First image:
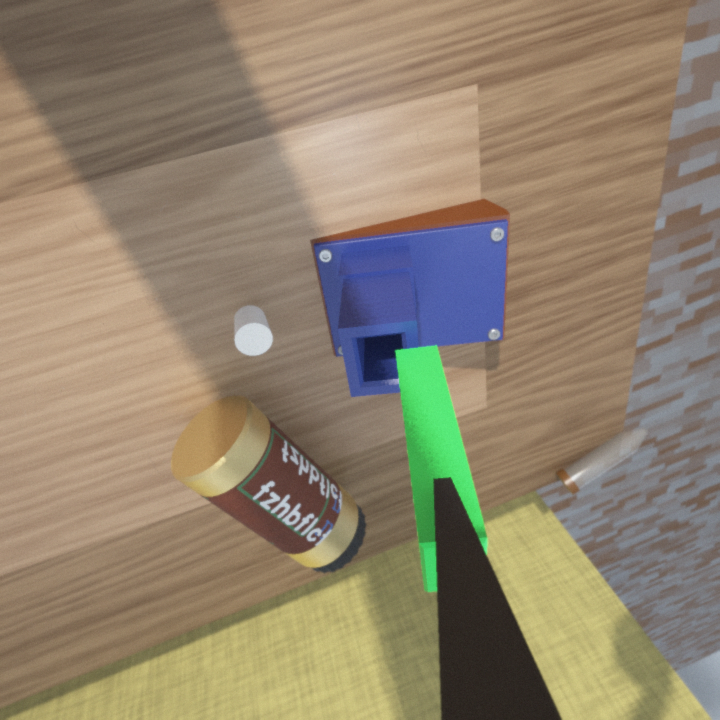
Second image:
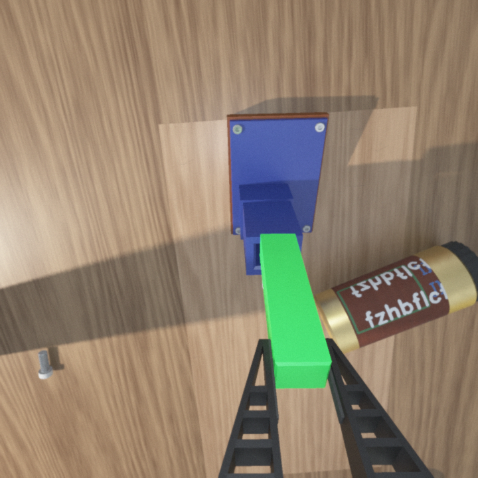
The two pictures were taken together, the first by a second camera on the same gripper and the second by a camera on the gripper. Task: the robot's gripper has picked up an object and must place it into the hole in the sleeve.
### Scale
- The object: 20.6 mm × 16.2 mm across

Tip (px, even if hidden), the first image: (417, 368)
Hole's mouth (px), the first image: (381, 361)
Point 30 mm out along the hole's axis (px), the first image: (383, 408)
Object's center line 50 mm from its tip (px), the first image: (434, 456)
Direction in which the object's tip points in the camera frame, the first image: [0.00, -0.55, 0.83]
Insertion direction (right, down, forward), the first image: [0.02, -0.58, 0.81]
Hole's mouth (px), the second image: (273, 256)
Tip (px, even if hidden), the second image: (277, 244)
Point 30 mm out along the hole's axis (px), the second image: (280, 288)
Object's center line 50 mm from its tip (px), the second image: (287, 303)
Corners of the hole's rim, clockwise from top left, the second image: (256, 245), (292, 244), (289, 266), (255, 267)
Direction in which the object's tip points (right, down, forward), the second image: [0.00, -0.55, 0.83]
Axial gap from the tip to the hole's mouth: 6 mm
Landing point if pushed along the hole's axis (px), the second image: (275, 238)
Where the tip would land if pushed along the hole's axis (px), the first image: (416, 358)
